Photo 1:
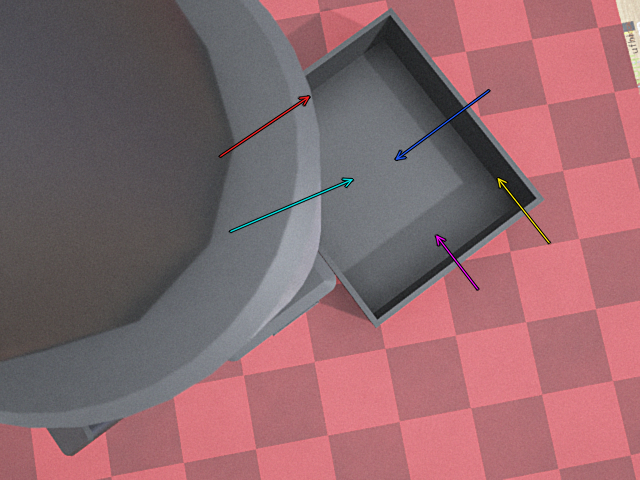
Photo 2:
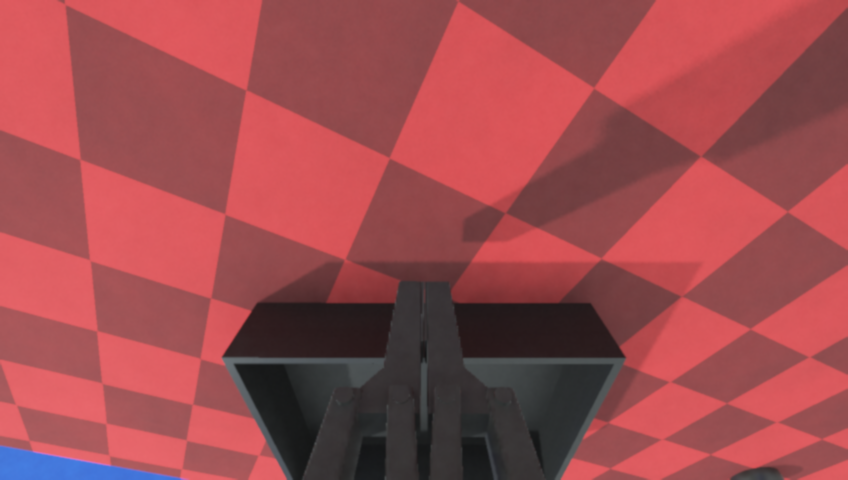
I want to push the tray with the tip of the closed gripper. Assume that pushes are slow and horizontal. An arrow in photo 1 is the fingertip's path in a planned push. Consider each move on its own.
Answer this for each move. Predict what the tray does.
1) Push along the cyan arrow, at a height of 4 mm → It slides along with almost no turn.
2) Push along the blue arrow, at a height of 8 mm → It slides along with almost no turn.
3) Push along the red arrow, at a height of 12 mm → It slides, and turns clockwise by about 25° (seen from above).
